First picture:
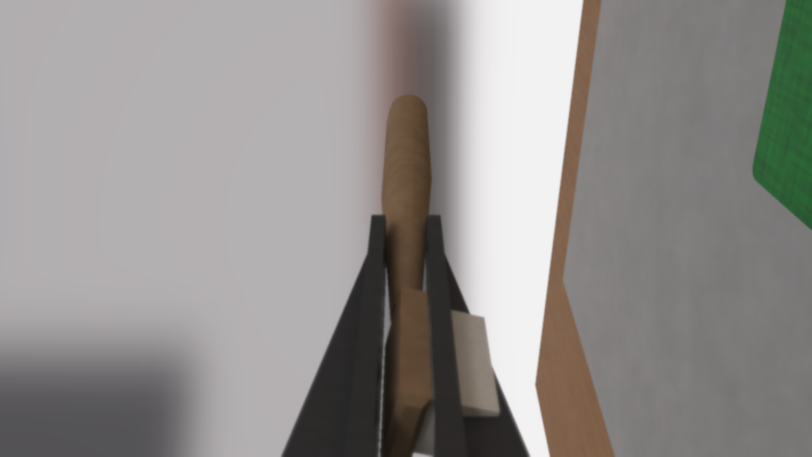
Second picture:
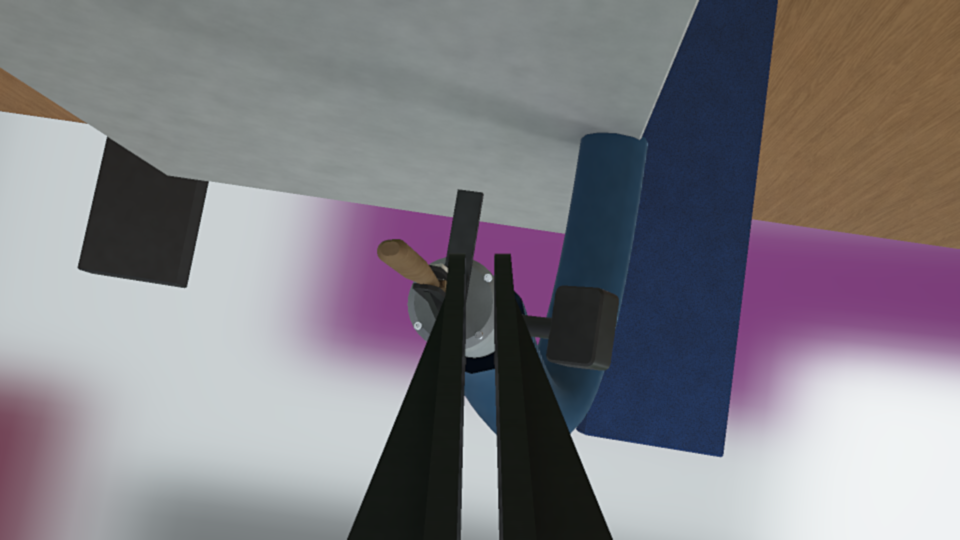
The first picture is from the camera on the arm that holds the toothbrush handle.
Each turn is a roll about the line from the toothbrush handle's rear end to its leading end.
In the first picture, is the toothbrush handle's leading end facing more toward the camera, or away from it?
Away
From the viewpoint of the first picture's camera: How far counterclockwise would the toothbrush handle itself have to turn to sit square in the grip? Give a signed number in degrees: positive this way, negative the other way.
13
